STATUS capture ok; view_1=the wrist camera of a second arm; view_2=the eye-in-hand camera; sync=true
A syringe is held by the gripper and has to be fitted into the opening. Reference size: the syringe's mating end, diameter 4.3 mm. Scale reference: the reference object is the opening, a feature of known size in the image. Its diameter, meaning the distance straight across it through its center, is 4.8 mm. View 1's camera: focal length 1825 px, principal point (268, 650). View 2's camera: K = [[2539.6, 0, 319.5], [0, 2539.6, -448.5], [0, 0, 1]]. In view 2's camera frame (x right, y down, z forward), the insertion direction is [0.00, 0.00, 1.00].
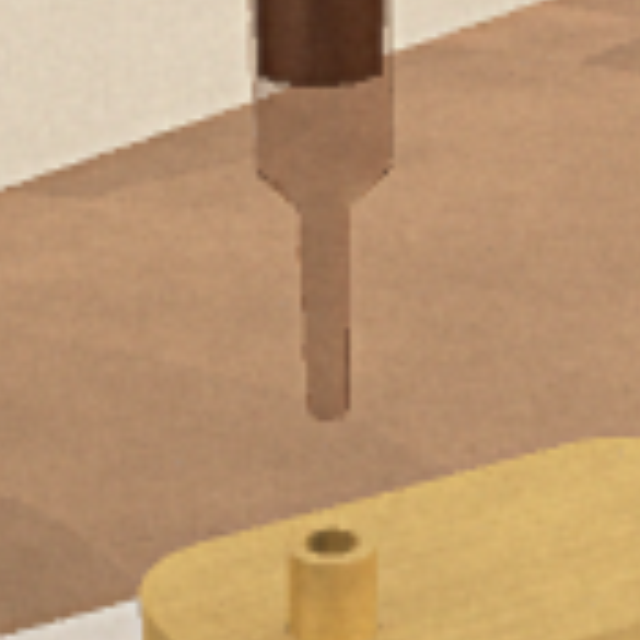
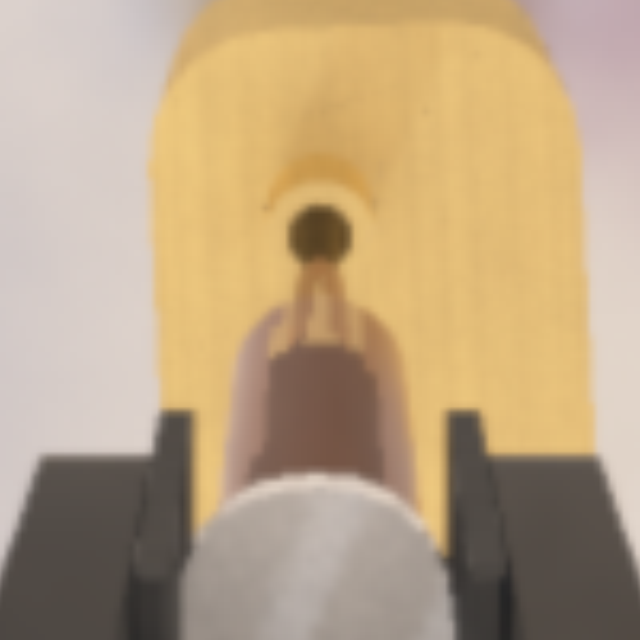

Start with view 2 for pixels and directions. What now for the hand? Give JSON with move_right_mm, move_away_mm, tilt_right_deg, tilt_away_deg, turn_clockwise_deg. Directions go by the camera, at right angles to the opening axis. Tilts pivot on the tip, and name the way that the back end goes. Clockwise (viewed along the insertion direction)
{"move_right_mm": 0.0, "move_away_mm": 0.0, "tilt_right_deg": 0, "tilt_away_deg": 0, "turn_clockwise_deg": 0}
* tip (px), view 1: (328, 412)
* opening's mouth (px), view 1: (331, 541)
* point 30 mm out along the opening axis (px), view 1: (323, 199)
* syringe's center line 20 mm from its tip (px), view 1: (322, 172)
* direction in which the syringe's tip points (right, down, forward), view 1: [0.04, 0.85, 0.53]
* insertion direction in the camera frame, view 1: [0.04, 0.85, 0.53]
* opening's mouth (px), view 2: (320, 236)
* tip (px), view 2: (320, 284)
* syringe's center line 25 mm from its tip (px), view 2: (320, 409)
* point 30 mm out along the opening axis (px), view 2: (320, 369)
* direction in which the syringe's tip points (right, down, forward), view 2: [0.00, 0.00, 1.00]
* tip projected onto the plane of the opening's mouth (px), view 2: (320, 236)
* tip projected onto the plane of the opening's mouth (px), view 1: (331, 541)
